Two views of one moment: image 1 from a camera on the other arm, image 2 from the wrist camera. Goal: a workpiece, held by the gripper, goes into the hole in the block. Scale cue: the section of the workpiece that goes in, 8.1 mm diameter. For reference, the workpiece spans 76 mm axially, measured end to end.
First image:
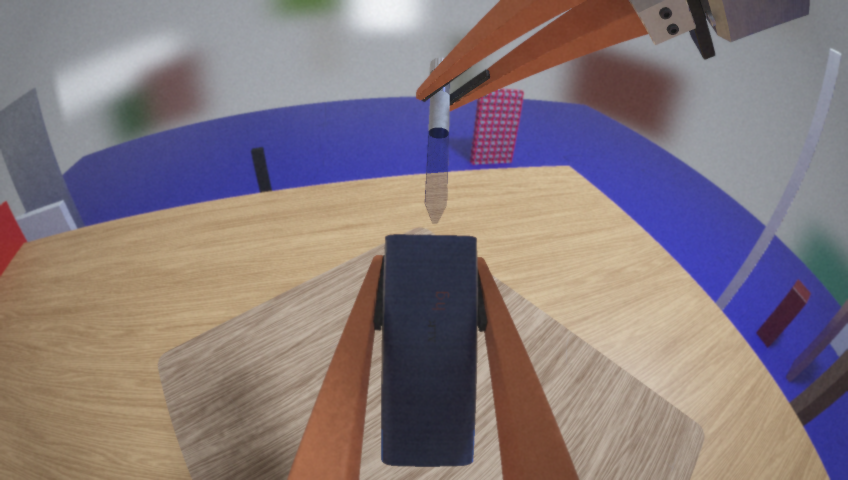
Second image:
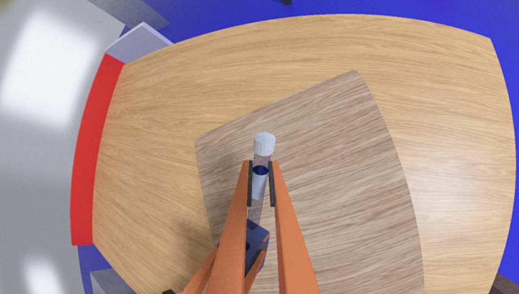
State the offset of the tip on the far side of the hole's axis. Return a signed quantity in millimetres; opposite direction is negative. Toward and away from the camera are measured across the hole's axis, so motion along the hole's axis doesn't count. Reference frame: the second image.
+9
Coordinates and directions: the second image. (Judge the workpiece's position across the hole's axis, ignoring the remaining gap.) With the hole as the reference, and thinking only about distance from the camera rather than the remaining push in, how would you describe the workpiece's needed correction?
Closer to the camera
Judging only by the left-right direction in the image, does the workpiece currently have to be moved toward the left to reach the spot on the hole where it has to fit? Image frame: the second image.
Yes
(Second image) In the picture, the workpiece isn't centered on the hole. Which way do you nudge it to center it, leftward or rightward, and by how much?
Leftward, 5 mm
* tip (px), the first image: (434, 223)
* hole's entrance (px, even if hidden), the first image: (439, 245)
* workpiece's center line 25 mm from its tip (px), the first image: (437, 160)
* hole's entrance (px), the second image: (244, 245)
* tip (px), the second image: (252, 228)
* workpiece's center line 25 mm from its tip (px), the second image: (255, 207)
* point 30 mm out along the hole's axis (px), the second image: (244, 223)
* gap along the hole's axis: 10 mm
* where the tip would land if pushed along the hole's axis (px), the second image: (251, 235)
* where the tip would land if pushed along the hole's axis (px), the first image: (434, 252)
